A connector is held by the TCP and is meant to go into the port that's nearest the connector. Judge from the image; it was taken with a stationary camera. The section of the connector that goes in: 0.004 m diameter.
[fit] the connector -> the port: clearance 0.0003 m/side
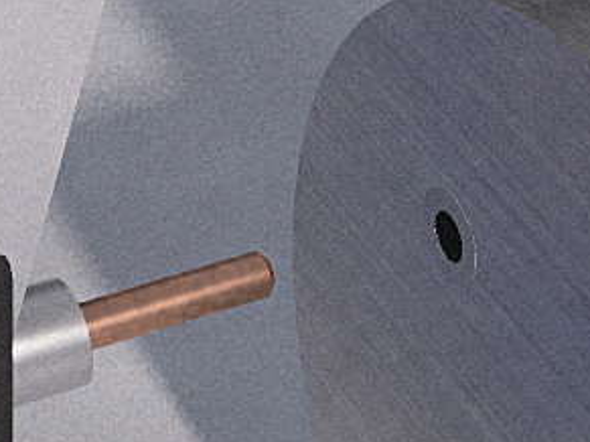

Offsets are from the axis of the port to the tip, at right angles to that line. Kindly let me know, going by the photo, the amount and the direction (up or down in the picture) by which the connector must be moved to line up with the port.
Down, 2 mm

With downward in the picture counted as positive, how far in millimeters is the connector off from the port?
-2 mm

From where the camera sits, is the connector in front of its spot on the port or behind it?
behind

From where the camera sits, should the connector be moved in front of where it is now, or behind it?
in front
